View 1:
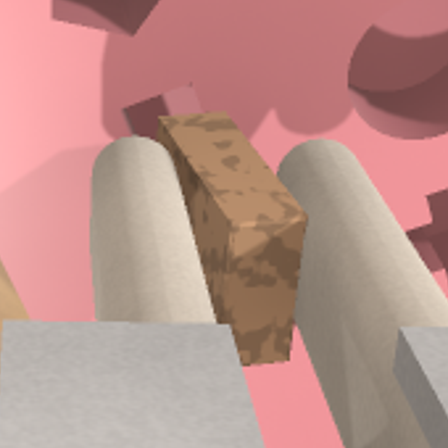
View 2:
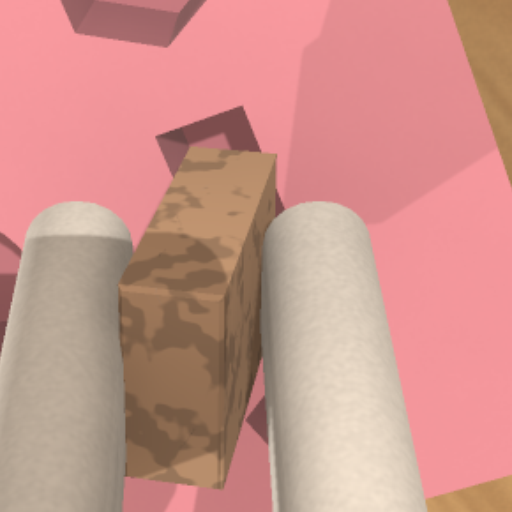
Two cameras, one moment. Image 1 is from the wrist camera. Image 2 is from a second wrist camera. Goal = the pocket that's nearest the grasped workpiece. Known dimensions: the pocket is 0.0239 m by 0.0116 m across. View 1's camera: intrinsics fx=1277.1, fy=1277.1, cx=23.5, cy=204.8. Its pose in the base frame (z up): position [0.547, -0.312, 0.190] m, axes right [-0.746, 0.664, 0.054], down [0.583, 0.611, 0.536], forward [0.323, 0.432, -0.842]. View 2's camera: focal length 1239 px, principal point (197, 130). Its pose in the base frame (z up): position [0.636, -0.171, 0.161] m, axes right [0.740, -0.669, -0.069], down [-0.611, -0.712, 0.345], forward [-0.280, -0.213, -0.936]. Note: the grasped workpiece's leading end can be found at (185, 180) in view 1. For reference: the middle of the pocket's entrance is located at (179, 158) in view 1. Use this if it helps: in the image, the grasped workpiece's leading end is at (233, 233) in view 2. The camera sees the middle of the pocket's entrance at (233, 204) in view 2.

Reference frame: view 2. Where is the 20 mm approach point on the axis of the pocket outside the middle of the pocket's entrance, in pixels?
(226, 277)

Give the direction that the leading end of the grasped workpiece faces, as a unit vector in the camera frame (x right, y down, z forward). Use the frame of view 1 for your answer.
[-0.19, -0.48, 0.86]

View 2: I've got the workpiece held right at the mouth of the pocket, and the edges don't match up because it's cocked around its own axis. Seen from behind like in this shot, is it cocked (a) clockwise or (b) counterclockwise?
a

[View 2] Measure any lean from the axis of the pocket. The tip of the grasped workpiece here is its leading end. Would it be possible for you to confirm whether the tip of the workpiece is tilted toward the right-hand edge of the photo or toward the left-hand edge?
It is tilted toward the right-hand edge.

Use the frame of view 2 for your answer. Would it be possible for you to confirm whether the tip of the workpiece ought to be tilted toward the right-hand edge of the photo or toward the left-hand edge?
It ought to be tilted toward the left-hand edge.

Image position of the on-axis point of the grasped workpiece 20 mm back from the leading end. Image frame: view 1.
(229, 246)

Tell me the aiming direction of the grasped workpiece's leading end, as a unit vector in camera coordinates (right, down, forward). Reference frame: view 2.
[0.21, -0.39, 0.90]

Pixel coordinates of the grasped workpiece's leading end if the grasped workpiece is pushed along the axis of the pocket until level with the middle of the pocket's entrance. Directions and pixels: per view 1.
(178, 155)

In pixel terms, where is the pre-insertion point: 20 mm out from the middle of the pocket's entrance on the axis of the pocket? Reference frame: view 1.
(201, 229)

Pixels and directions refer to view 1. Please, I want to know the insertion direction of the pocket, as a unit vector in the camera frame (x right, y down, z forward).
[-0.05, -0.54, 0.84]

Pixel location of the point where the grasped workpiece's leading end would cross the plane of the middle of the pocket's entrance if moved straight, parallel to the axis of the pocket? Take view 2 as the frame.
(235, 208)

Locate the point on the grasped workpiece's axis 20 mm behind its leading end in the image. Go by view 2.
(198, 321)

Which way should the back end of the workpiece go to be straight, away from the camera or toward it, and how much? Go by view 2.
Toward the camera, 4 degrees.

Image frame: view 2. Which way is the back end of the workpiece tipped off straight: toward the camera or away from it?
The back end is tipped away from the camera.
